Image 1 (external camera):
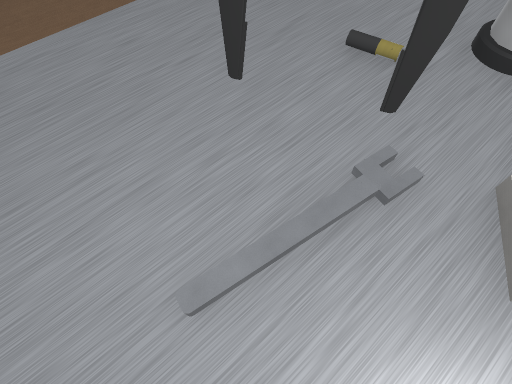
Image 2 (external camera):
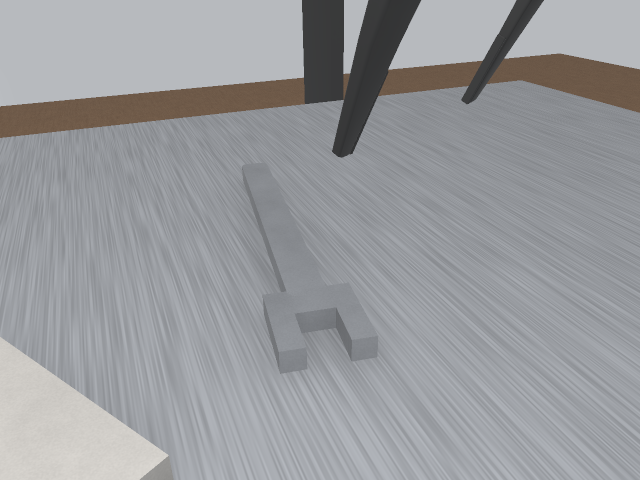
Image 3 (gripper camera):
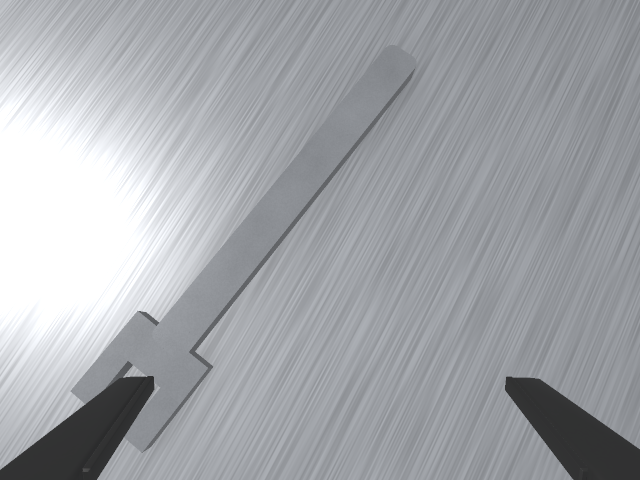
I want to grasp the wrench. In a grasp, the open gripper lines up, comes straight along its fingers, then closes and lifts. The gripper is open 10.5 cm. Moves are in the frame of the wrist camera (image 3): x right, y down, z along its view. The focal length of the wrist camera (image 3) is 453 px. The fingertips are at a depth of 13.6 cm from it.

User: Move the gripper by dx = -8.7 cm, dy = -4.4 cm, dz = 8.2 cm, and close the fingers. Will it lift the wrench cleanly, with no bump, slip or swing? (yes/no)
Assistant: no

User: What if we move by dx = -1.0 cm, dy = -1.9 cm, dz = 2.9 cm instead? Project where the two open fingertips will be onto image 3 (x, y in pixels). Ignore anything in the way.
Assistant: (156, 303) and (446, 304)

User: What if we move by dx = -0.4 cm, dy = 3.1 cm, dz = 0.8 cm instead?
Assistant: (151, 471) and (482, 471)
